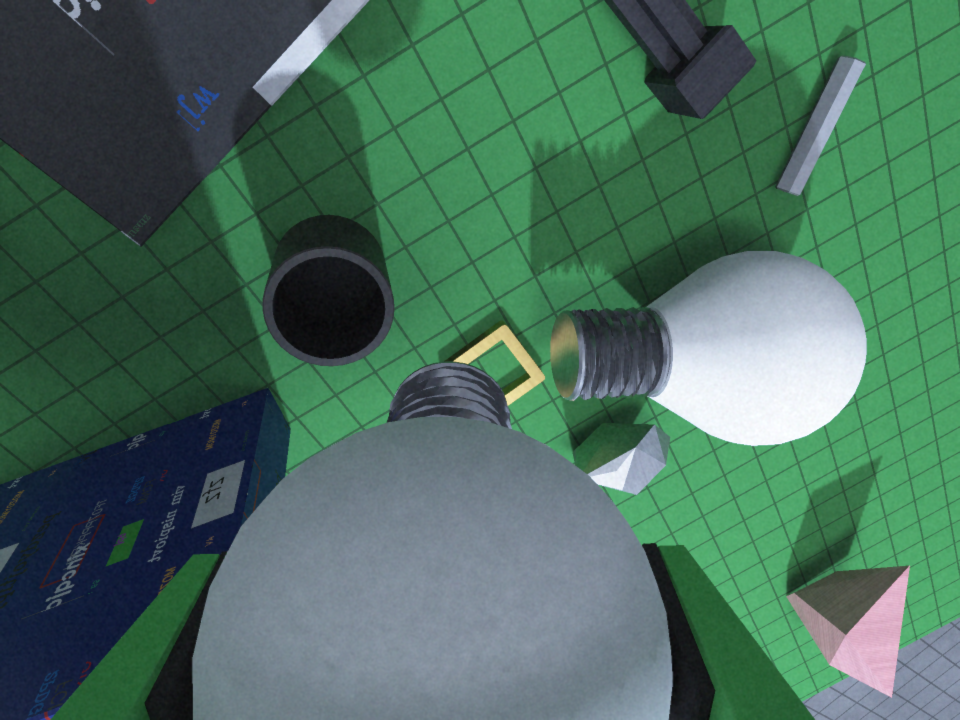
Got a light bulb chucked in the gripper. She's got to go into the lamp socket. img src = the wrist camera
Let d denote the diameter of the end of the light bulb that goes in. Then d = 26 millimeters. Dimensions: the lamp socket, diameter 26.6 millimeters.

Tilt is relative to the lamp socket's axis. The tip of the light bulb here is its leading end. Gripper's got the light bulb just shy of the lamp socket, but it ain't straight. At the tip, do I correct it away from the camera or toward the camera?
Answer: Toward
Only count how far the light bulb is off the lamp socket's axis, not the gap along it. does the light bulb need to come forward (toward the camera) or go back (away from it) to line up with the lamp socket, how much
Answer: forward, 14.8 mm
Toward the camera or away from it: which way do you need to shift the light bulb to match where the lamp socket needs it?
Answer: Toward
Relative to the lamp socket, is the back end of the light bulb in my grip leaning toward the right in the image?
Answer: No
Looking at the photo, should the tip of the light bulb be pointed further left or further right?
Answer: It should be pointed further left.
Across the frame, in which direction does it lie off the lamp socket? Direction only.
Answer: right
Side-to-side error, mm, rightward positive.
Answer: 23.0 mm
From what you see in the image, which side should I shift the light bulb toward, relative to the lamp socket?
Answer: The left
